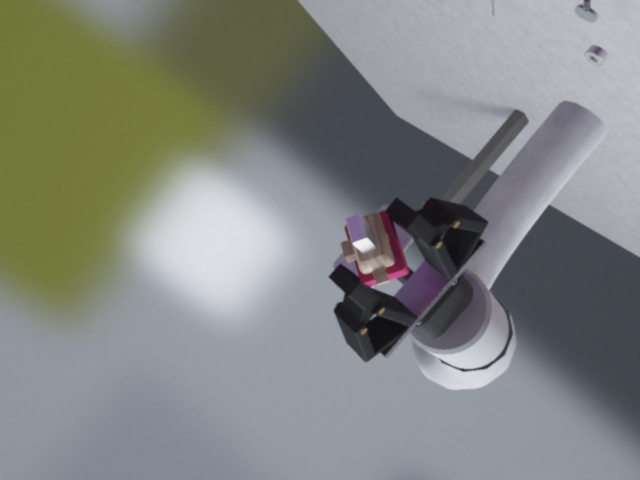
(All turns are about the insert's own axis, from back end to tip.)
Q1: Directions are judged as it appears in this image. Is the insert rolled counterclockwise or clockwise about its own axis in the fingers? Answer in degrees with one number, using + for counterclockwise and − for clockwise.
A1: -31
